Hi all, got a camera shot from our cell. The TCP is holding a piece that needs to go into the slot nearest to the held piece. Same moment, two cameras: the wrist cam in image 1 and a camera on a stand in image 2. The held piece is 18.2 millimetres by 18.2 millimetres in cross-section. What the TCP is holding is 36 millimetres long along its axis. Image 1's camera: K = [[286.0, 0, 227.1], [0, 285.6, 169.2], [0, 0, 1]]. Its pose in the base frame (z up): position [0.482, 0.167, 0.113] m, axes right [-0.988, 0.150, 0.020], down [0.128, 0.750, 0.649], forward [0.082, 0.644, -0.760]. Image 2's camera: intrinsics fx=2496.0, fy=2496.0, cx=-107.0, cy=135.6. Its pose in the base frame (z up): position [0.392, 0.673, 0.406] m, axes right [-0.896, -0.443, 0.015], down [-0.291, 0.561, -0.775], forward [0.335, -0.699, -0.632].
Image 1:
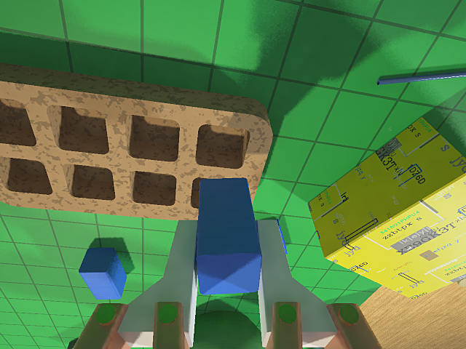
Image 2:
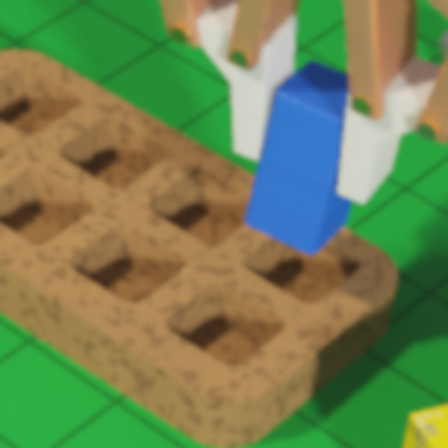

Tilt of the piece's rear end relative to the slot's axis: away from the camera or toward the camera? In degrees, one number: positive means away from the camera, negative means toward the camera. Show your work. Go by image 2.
If it were straight, the piece would be seen about 50° from end-on
It's seen about 55° from end-on
Its rear end leans 55 - 50 = 5° away from the camera, so its tip points toward the camera
Answer: 5

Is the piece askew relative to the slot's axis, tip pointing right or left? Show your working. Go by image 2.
Tip at [295, 222]
30 mm back along its center line: [323, 113]
If it were straight, that would be at [311, 119]
The difference has a component of 10.7 px right
At about 4.61 px/mm, that's 10.7 / 4.61 = 2.3 mm
Its rear end leans asin(2.3 / 30) = 4° that way, so its tip points left
Answer: left

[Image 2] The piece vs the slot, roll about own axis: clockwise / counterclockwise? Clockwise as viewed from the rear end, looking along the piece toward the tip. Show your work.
Across its tip, its midline runs from [260, 205] to [331, 239]
Matched to the slot, that would run from [263, 203] to [327, 241]
So it's rolled about 9° counterclockwise
Answer: counterclockwise

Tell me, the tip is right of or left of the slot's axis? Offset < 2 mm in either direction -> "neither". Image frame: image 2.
left

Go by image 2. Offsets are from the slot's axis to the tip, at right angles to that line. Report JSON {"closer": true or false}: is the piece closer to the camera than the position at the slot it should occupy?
{"closer": true}

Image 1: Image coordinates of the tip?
[223, 196]

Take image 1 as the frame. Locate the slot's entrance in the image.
[221, 148]

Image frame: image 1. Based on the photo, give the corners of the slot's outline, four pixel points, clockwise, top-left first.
[199, 123], [251, 130], [241, 169], [194, 164]

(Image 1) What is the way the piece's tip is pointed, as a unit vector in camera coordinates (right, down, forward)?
[-0.06, -0.55, 0.83]

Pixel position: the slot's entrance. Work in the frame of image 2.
[301, 263]

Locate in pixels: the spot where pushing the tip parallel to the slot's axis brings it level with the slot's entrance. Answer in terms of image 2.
[285, 286]

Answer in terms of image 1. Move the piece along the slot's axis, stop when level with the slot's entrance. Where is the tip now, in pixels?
[223, 164]
